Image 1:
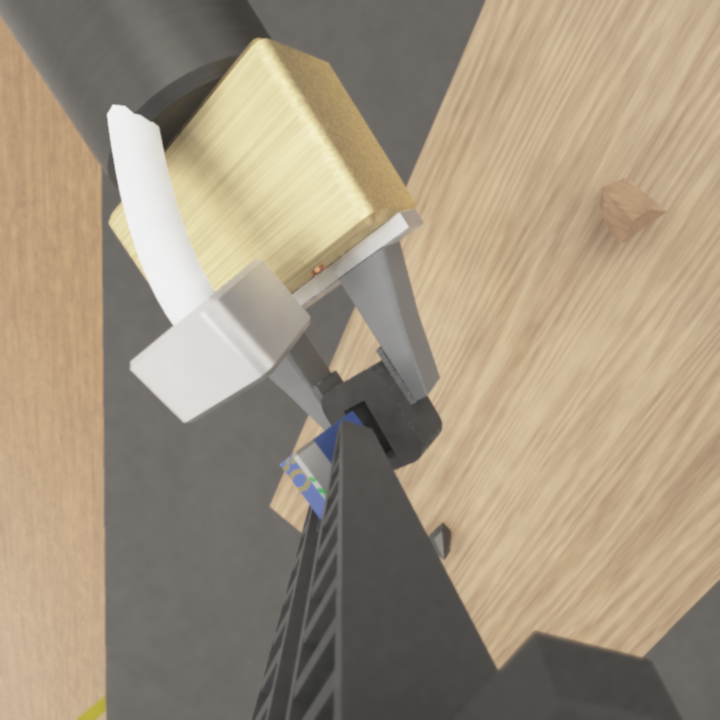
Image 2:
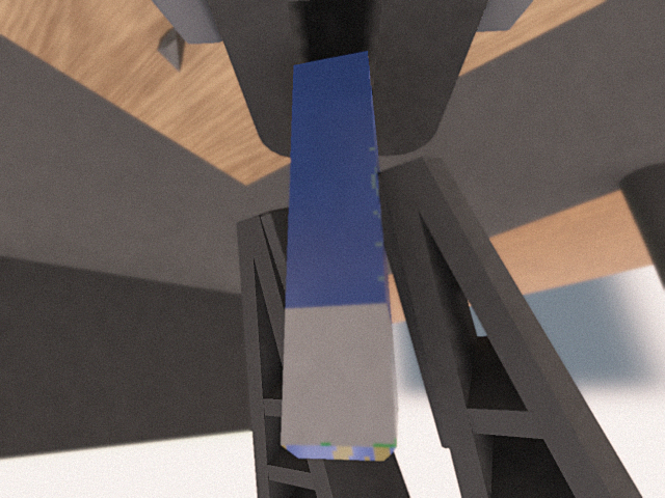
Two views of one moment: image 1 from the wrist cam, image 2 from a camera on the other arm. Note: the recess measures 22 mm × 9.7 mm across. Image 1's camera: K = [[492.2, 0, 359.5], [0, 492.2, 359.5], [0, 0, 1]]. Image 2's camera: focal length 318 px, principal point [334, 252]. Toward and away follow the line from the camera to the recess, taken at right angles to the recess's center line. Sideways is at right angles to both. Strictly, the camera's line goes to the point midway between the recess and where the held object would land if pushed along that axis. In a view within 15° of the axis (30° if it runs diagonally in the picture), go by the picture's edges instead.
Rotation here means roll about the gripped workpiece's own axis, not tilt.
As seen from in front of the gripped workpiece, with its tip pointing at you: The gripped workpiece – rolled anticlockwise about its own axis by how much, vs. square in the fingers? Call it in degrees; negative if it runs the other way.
22
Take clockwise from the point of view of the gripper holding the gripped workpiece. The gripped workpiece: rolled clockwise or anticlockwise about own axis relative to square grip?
clockwise
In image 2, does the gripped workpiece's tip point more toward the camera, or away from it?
away
